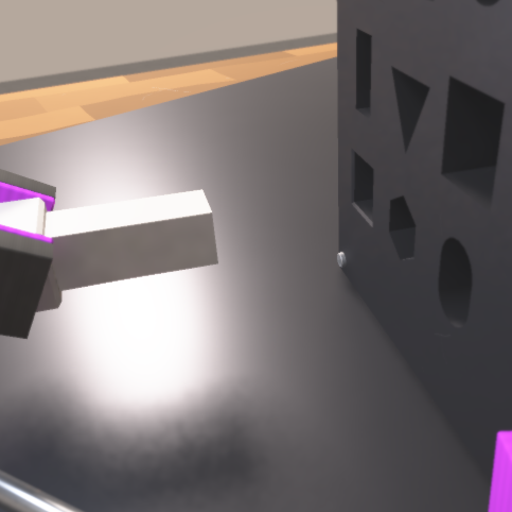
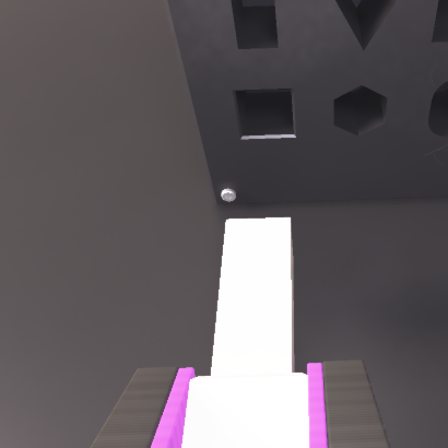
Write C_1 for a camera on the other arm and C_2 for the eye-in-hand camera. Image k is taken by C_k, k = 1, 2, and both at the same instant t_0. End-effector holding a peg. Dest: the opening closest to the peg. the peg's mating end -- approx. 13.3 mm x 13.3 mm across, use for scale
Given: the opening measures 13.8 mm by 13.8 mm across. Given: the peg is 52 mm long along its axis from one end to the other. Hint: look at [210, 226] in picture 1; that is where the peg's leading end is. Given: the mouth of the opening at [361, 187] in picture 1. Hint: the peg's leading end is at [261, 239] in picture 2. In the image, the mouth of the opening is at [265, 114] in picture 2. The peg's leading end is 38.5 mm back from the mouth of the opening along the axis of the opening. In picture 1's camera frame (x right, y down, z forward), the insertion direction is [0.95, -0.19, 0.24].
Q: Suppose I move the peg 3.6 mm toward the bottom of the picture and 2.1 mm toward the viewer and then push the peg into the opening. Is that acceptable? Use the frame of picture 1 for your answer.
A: No. That move goes the wrong way. Shift the peg 3.6 mm toward the top of the picture and 2.1 mm toward the viewer. Then slide it straight in.
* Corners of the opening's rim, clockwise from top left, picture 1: [352, 151], [372, 170], [371, 224], [352, 202]
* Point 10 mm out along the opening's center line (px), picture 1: [323, 193]
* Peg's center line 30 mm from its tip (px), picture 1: [80, 247]
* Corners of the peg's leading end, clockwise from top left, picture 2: [226, 219], [290, 217], [293, 257], [234, 259]
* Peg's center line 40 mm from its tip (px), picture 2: [254, 418]
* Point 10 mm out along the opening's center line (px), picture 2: [264, 139]
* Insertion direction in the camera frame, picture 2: [-0.04, -0.79, 0.61]
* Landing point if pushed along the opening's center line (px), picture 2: [265, 128]
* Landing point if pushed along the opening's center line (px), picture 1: [361, 202]
